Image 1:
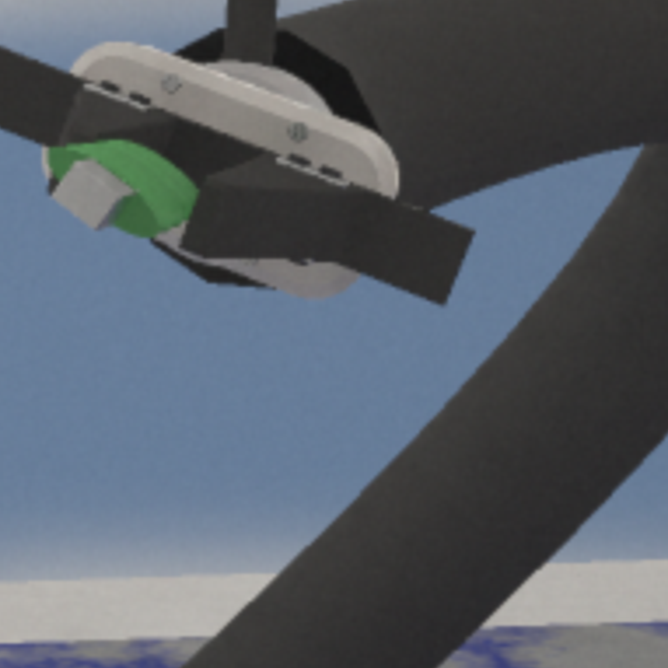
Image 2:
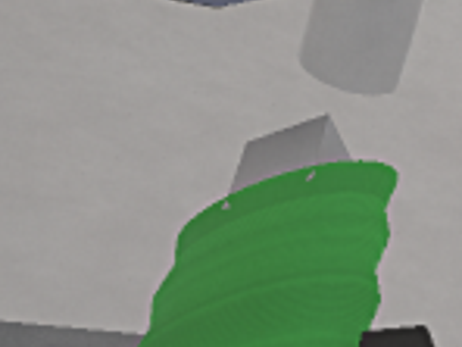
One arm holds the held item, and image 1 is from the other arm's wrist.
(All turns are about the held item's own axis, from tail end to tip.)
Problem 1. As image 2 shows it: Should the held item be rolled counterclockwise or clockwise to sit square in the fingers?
Clockwise
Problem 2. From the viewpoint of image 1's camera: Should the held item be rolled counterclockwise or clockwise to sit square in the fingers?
Counterclockwise
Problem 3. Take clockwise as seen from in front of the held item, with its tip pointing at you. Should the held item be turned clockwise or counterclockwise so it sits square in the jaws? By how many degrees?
Counterclockwise, 15 degrees
